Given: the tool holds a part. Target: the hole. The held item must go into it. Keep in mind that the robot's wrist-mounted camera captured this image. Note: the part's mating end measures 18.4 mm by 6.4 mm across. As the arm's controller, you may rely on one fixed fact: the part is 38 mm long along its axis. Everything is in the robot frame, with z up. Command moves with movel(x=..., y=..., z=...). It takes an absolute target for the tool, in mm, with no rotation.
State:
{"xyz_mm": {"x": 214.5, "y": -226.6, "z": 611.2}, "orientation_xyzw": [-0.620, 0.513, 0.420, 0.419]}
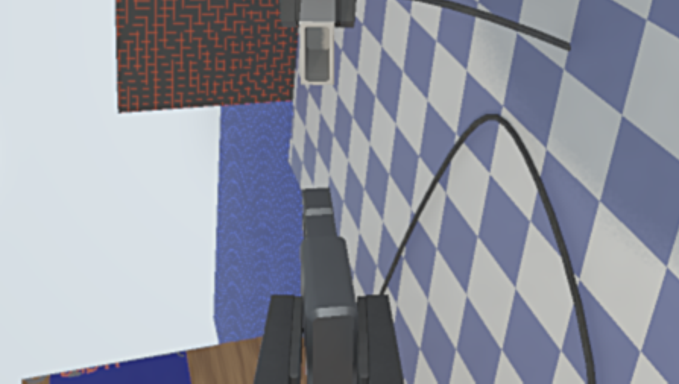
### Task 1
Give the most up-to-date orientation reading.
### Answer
[-0.620, 0.513, 0.420, 0.419]
